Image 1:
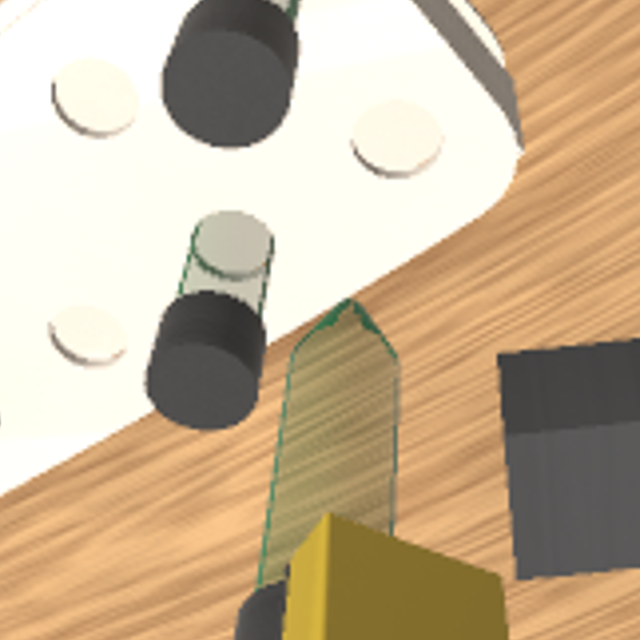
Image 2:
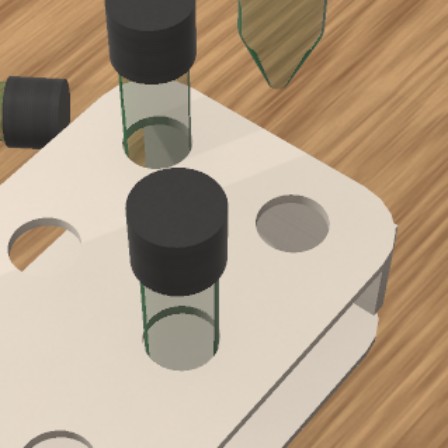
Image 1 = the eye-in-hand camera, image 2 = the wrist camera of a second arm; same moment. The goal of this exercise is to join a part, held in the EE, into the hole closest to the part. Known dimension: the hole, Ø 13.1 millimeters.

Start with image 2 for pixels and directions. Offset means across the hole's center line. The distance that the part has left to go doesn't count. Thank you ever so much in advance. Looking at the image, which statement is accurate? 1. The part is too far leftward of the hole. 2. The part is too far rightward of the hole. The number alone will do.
1
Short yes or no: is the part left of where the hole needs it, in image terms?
Yes
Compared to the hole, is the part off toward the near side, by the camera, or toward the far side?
Toward the near side, 3.8 mm.
